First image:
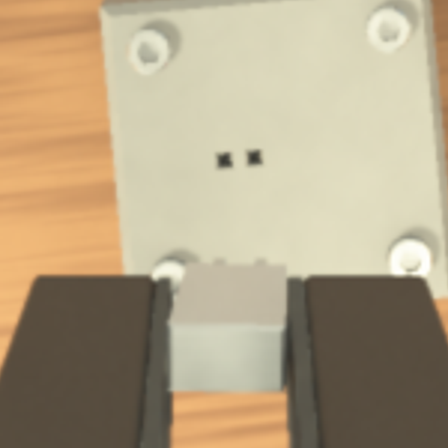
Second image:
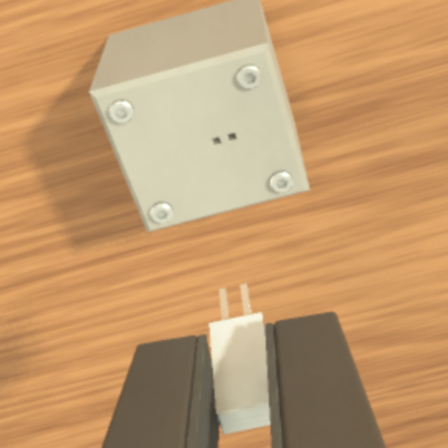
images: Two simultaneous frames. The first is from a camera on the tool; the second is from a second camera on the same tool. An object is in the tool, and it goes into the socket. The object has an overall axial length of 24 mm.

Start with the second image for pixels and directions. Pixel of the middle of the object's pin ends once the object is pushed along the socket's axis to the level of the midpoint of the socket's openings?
[227, 149]

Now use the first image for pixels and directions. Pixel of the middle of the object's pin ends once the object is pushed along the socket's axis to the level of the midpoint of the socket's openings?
[237, 136]

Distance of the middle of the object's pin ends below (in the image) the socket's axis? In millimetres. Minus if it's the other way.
-2.6

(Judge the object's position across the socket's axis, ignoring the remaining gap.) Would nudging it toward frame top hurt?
Yes

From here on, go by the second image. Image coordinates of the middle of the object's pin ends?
[233, 288]

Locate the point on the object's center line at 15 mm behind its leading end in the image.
[242, 364]

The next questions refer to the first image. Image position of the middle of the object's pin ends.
[240, 264]

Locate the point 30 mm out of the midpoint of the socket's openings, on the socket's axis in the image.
[242, 241]

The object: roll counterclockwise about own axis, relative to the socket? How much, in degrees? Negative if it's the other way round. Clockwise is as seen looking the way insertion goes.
-5.3

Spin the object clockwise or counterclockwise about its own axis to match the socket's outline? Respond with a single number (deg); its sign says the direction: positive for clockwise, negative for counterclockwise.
-5.3

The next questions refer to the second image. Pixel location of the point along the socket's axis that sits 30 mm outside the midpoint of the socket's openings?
[226, 222]

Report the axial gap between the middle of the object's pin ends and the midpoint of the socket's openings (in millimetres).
44.4

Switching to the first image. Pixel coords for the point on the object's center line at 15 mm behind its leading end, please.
[232, 319]

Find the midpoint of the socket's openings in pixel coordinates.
[239, 159]

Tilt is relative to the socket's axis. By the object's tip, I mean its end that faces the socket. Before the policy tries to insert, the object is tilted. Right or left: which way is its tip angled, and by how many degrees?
Right, 2.7 degrees

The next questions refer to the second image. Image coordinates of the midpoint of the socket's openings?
[224, 139]

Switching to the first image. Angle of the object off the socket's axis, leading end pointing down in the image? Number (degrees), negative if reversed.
+3.8

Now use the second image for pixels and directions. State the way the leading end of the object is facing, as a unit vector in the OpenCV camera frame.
[-0.10, -0.46, 0.88]
